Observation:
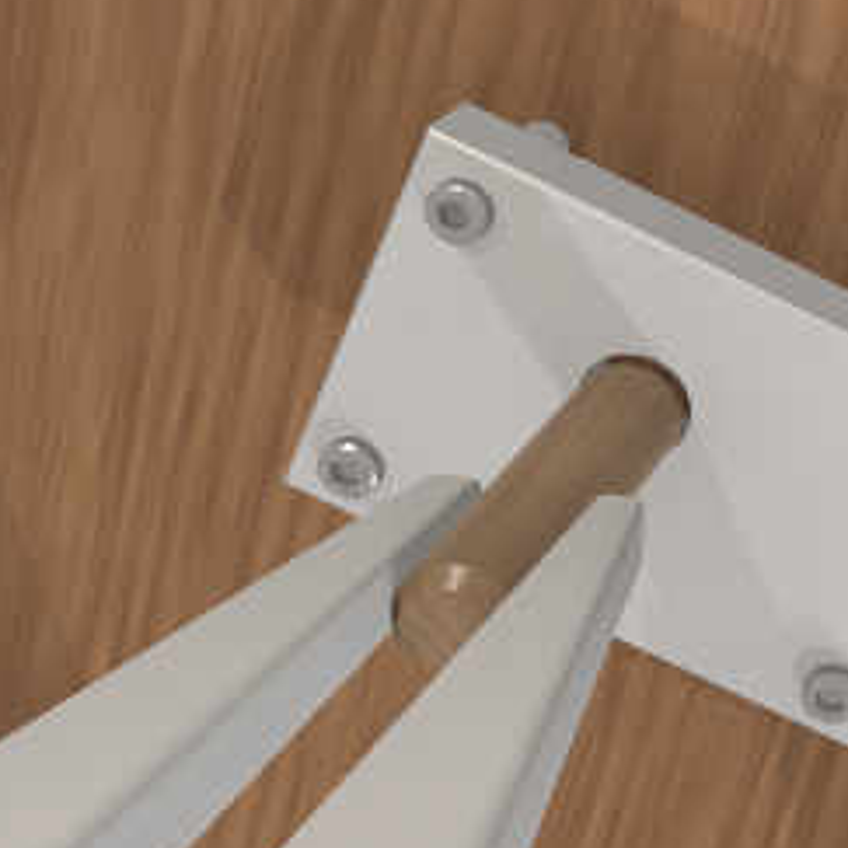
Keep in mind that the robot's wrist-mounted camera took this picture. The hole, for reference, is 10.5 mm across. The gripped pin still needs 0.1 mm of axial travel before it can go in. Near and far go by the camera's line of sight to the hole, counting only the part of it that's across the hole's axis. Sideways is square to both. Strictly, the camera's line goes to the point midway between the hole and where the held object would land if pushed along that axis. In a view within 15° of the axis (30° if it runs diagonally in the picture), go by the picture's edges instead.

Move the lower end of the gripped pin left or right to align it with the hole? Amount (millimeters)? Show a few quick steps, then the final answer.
Tip at (633, 407), hole at (634, 406)
Gap along the axis ≈ 0.1 mm
Pushed straight in, it lands at (634, 406)
Its miss has a component of 0.1 px left
Scale that way ≈ 11.23 px/mm
Offset = 0.1 / 11.23 = 0.0 mm
So: 0.0 mm
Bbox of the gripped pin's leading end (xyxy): [593, 370, 673, 442]
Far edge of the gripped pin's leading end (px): (611, 434)
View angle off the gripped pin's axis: 36°
